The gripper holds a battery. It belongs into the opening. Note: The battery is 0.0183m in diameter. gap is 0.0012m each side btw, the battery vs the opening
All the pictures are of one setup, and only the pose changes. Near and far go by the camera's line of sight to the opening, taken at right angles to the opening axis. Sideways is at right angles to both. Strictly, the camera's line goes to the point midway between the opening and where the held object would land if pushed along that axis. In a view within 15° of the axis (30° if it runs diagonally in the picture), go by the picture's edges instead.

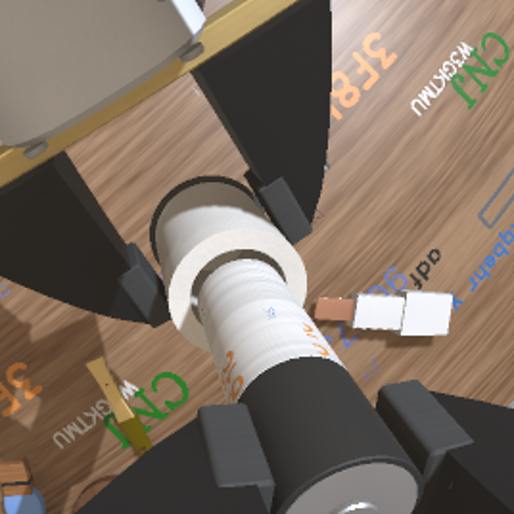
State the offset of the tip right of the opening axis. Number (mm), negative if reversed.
0.0
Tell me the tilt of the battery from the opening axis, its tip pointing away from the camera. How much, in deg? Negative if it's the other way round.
0
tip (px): (241, 299)

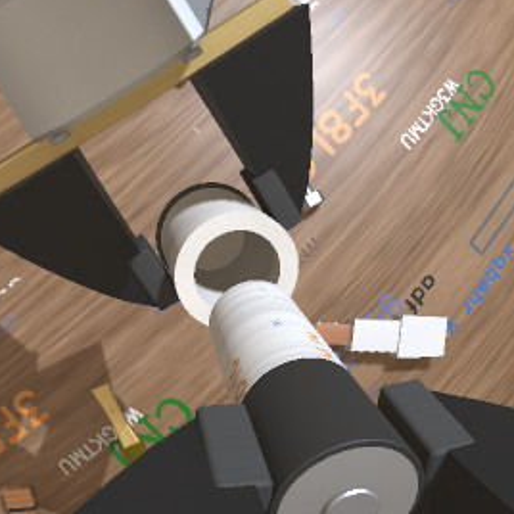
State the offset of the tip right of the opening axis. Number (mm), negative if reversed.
-0.2
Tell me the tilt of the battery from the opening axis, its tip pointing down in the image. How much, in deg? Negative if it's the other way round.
0
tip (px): (252, 321)

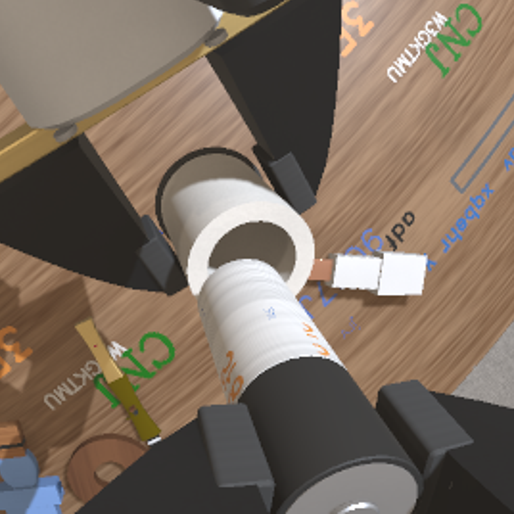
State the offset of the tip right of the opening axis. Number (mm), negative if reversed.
-6.0
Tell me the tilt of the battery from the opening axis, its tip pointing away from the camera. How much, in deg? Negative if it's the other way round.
6
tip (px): (241, 299)

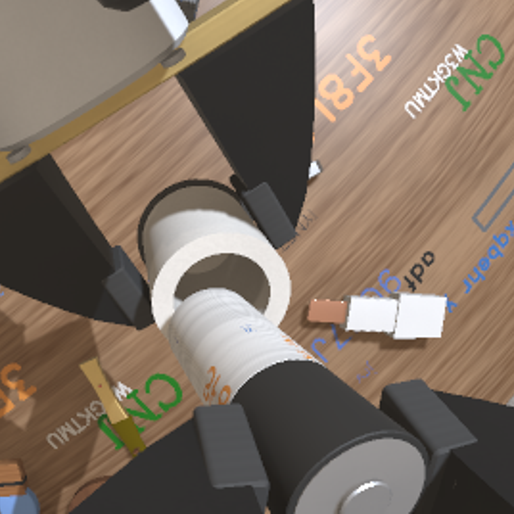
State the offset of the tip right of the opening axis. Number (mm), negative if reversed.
-4.4
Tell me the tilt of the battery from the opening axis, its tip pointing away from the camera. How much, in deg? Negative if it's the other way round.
5
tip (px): (211, 329)

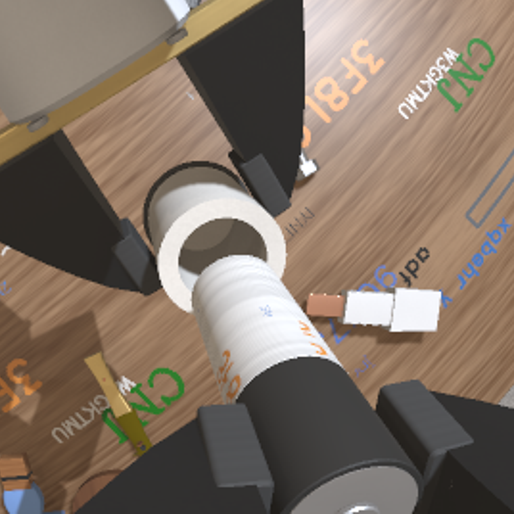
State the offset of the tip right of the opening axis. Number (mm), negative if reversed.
-1.1
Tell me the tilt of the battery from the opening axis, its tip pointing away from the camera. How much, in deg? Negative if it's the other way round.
-4
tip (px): (235, 294)

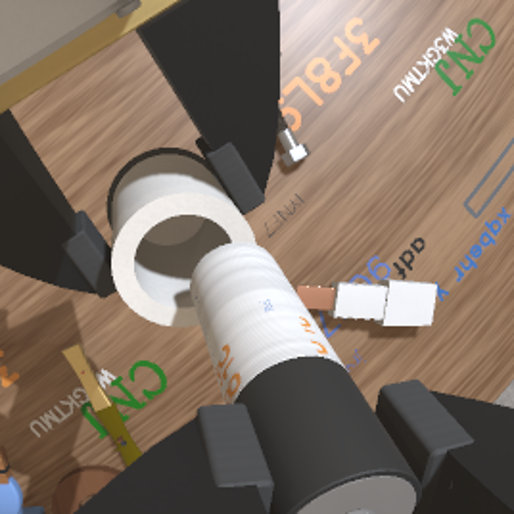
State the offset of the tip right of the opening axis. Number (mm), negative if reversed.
7.6
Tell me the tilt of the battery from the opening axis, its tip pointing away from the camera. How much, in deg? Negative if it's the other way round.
-5
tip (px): (234, 281)

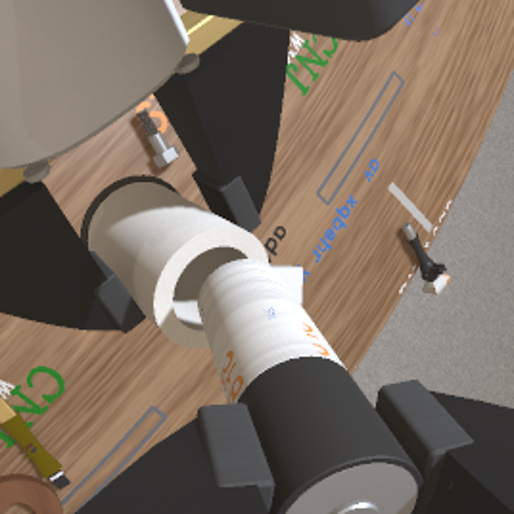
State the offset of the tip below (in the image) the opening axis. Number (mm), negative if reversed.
-1.6
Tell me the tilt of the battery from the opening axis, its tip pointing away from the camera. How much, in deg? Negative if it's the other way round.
18
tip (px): (241, 299)

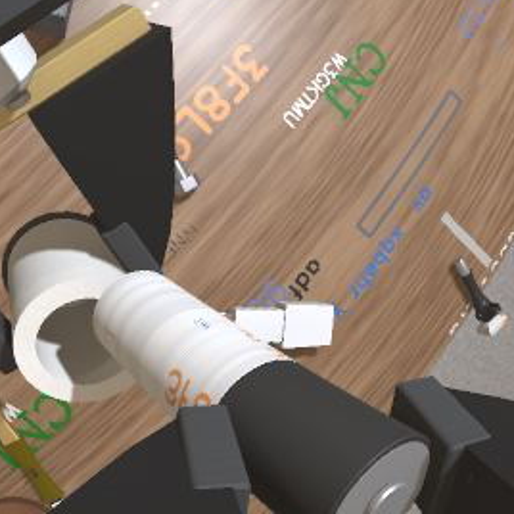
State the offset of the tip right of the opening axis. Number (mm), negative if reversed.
11.3
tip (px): (135, 312)
